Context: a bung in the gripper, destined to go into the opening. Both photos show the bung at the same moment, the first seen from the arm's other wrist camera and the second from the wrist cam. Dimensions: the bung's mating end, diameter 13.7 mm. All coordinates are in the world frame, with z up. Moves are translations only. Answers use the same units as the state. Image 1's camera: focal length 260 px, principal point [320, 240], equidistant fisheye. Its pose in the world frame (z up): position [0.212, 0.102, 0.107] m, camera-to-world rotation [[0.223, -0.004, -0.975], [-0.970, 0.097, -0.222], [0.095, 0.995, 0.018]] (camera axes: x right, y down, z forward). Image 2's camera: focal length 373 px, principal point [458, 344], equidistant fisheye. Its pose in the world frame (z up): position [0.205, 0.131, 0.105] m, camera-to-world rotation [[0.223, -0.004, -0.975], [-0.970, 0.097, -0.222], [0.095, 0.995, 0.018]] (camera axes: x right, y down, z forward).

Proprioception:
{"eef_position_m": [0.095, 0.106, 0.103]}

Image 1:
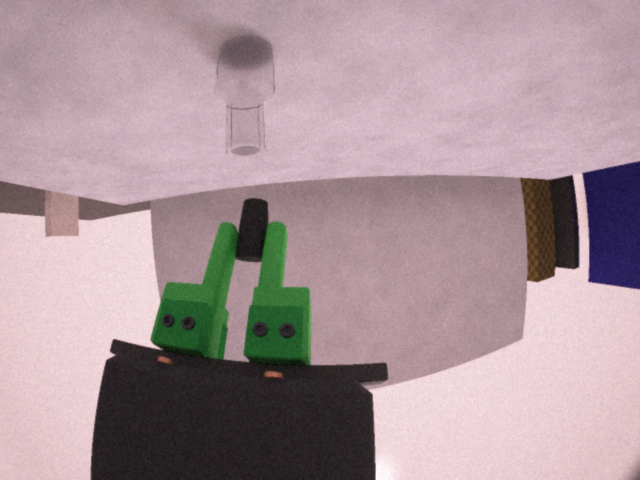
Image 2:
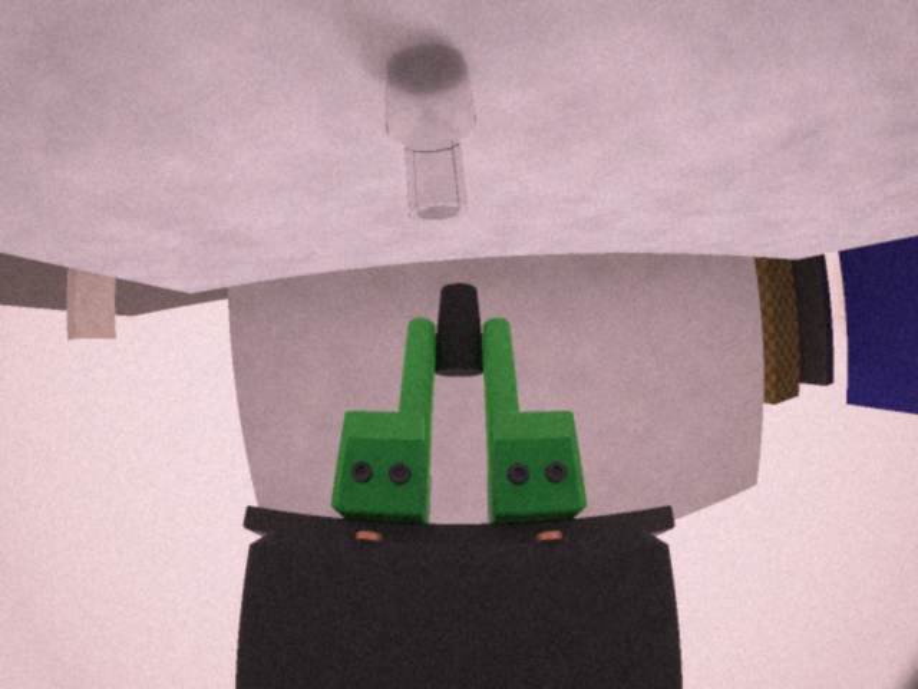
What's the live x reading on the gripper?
0.095 m
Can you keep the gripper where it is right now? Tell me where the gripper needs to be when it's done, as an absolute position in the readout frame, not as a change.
[0.095, 0.106, 0.103]
